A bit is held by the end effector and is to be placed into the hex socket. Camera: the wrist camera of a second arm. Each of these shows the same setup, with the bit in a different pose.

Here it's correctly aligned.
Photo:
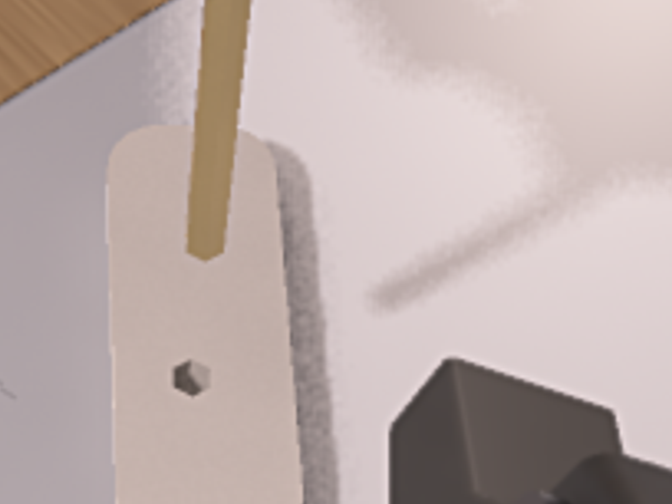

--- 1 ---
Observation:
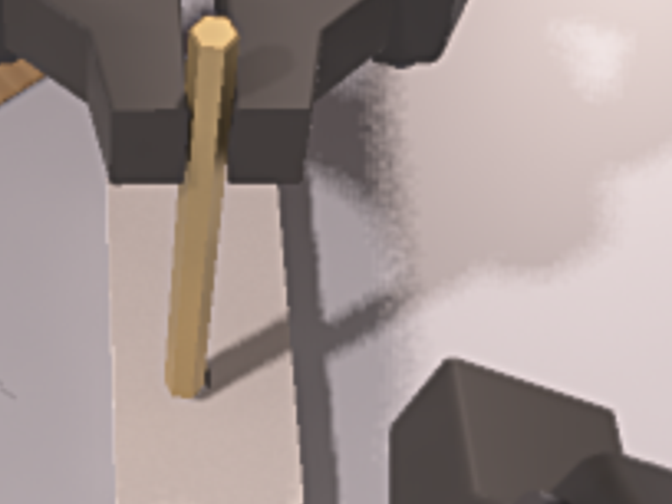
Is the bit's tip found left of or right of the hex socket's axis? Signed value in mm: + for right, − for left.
-0.9
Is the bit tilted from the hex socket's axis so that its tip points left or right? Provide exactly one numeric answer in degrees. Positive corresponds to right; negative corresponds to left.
0
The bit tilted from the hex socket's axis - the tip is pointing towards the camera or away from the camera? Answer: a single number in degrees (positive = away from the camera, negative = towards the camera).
0
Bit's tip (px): (183, 384)
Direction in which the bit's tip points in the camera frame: [-0.05, 0.50, 0.87]

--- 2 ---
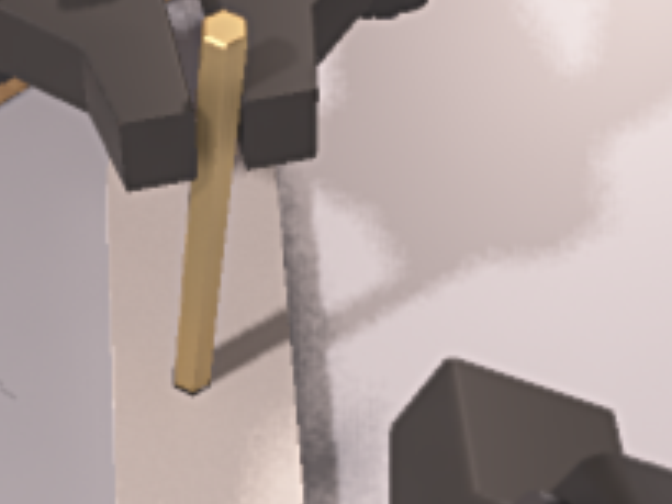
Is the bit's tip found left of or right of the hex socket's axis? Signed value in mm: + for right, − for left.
0.0
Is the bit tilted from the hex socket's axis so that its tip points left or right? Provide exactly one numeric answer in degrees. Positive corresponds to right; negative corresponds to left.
0
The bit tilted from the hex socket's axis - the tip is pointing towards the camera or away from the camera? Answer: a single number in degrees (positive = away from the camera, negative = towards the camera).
0
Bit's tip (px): (191, 376)
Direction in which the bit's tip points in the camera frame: [-0.05, 0.50, 0.87]

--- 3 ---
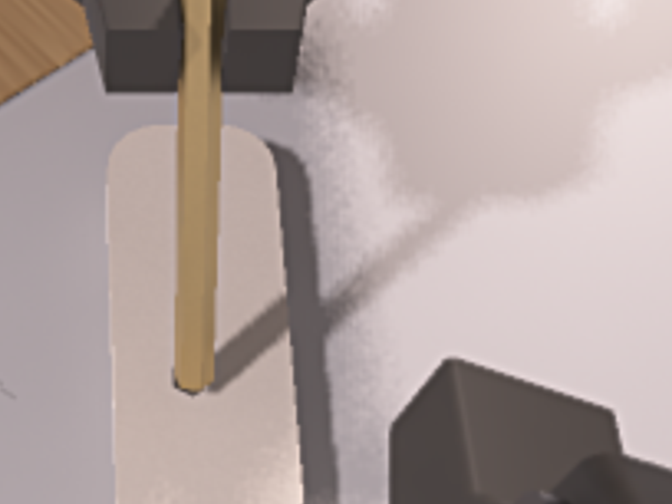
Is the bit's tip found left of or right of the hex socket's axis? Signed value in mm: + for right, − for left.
+0.3
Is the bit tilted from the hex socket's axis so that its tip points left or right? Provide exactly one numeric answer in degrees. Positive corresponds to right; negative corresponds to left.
+3
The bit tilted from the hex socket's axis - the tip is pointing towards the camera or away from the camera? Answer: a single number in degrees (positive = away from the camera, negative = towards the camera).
-12
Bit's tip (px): (194, 379)
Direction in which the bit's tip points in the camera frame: [-0.02, 0.67, 0.74]

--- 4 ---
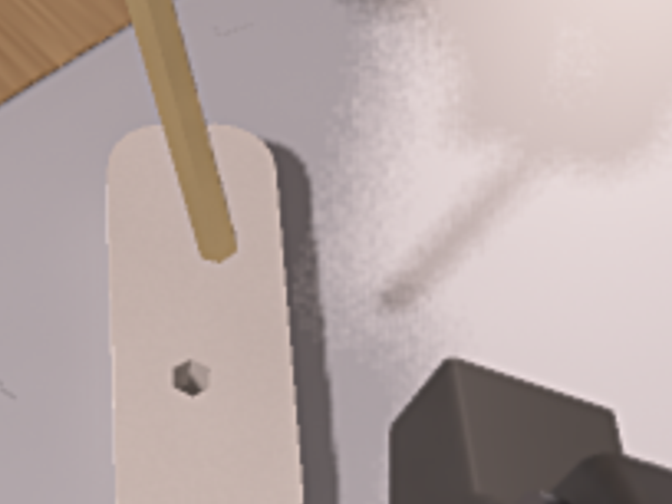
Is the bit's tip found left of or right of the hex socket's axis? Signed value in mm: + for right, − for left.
+1.6
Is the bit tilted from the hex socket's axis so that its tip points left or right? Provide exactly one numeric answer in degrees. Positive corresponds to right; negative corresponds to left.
+14
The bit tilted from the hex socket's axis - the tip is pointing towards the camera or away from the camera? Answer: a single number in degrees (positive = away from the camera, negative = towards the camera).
-4
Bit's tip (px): (218, 248)
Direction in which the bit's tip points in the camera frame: [0.19, 0.56, 0.80]

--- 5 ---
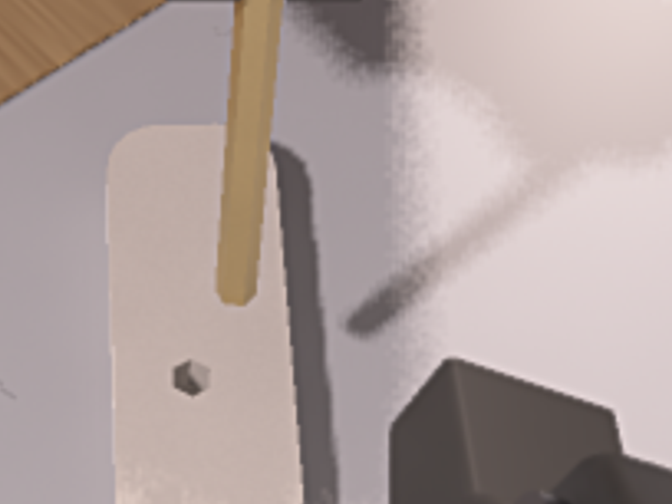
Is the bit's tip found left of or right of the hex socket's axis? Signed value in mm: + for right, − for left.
+4.0
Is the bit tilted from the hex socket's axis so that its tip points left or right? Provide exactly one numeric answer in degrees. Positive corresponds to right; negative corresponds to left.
+2
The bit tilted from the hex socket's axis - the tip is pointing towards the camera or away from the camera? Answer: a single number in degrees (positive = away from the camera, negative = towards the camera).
-10
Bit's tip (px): (235, 294)
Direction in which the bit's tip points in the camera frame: [-0.04, 0.64, 0.76]
